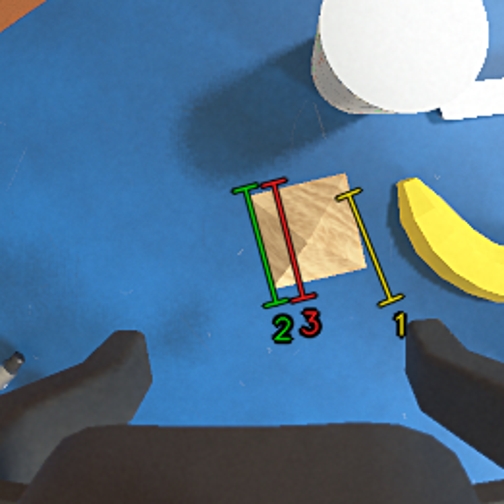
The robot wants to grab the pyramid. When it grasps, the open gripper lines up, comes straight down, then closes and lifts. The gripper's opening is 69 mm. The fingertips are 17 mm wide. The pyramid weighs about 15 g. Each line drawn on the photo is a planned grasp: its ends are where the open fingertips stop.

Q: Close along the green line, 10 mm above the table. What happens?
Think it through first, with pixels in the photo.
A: Open fingertips: (245, 188) and (276, 303)
Way in: clear.
Between the pads: nothing. They close 2 mm short of it.
Answer: The fingers miss it, and close on air.
